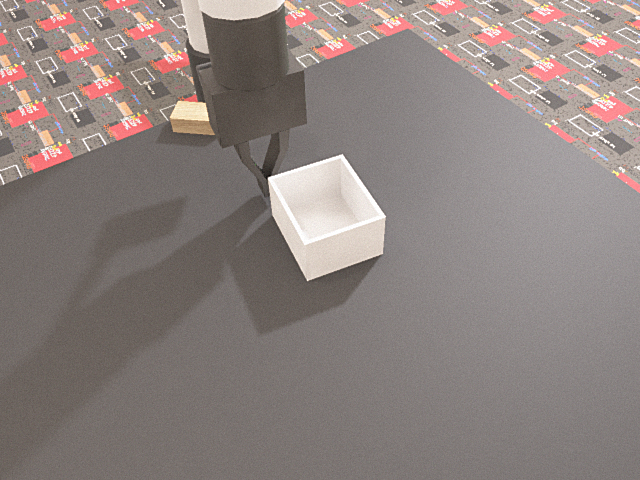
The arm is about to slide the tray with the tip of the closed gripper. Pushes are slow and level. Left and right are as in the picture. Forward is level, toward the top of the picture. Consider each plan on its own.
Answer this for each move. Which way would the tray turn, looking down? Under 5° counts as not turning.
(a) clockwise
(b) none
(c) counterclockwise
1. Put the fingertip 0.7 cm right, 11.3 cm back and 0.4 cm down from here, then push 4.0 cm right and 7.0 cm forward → a
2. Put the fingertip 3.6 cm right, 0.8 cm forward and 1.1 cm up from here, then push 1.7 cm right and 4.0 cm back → b
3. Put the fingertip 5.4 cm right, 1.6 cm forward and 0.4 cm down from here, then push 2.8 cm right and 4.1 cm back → a
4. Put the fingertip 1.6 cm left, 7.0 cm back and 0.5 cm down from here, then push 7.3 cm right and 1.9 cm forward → a
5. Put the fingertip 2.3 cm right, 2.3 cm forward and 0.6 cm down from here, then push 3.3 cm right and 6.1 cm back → b
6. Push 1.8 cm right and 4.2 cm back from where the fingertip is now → c
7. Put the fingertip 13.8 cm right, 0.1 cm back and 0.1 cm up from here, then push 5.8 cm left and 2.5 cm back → c
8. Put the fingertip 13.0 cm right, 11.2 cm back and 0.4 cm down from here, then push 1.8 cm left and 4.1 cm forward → c
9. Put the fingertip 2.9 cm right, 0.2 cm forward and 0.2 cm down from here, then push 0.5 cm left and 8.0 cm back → c
